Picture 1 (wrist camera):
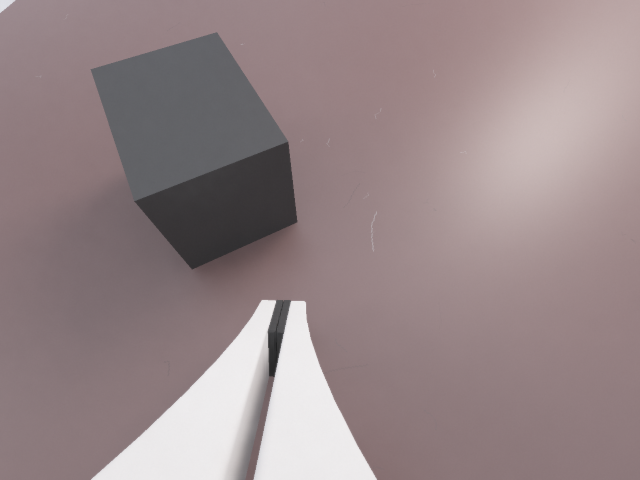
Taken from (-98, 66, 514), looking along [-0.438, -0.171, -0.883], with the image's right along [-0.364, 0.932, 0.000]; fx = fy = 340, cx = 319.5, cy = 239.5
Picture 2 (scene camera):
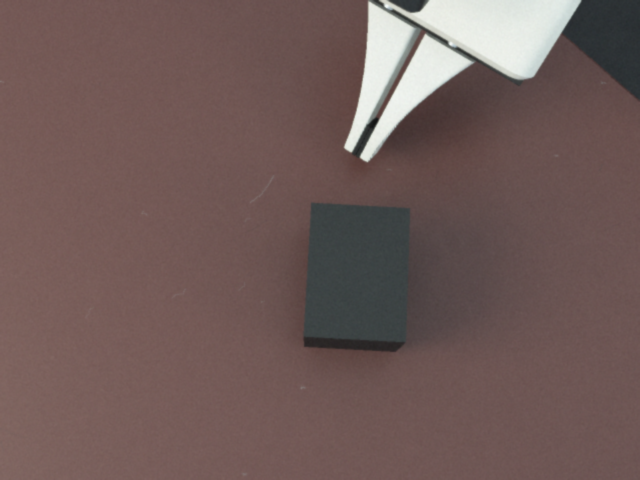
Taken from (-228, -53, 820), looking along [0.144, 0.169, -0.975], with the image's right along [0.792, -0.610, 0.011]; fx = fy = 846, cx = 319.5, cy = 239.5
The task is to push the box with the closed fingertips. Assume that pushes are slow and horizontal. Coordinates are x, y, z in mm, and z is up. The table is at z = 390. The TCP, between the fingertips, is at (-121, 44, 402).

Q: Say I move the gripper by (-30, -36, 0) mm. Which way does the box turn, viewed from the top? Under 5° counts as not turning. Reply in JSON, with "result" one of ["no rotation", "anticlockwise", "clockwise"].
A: {"result": "no rotation"}
